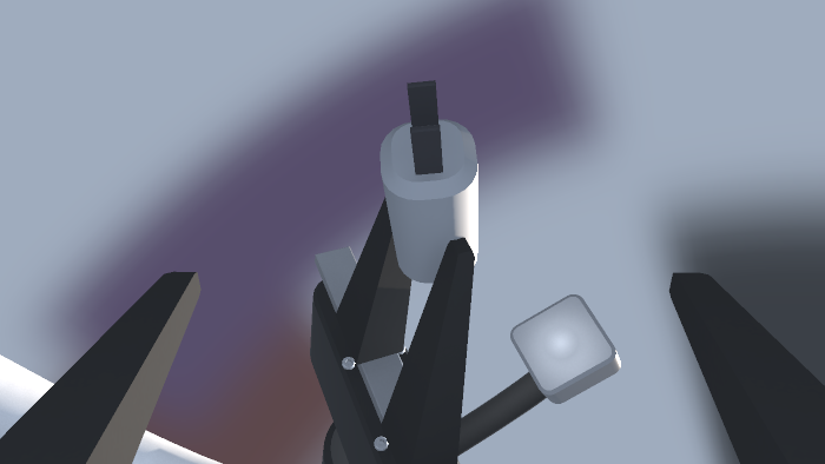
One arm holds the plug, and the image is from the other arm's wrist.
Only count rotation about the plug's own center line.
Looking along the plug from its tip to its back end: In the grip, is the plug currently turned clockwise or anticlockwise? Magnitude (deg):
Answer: clockwise, 20.0°
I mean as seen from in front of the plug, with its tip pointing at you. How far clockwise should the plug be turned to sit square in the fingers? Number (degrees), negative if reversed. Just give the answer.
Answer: -20.0
